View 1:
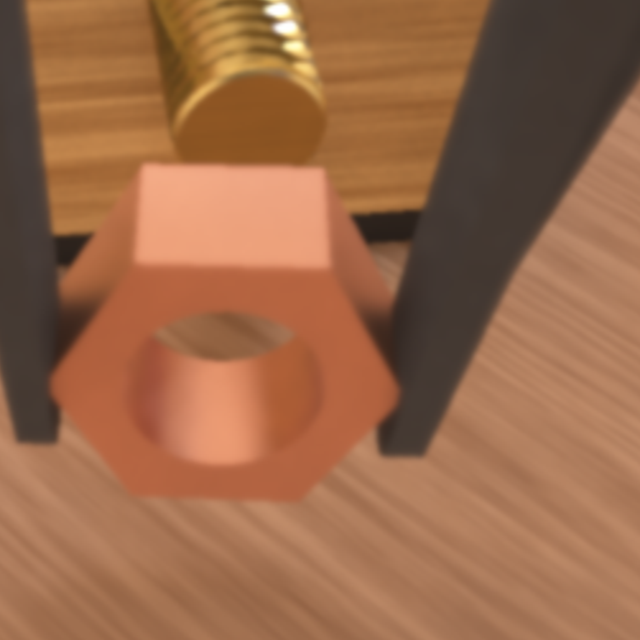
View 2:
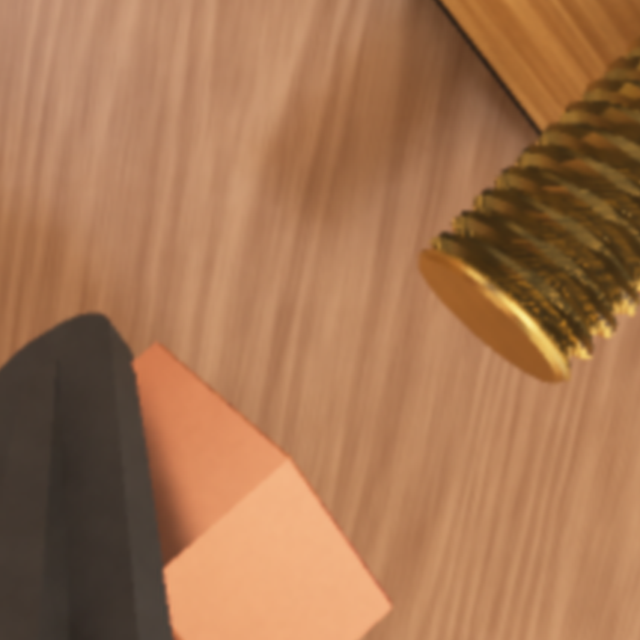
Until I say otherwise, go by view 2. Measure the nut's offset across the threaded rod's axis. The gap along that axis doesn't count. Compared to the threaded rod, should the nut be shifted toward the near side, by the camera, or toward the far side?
Toward the far side, 5.0 mm.

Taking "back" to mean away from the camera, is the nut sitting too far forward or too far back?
too far forward

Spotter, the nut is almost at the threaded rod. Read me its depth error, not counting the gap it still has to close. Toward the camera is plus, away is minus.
+5.0 mm

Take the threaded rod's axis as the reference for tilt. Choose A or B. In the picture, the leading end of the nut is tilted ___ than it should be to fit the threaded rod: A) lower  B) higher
A

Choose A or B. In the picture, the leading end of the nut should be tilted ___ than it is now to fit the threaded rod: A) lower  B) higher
B

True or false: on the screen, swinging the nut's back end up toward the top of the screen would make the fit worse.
True

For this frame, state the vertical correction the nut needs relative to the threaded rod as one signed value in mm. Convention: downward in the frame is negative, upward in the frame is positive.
-3.6 mm

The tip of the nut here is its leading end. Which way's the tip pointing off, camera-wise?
Away from the camera.
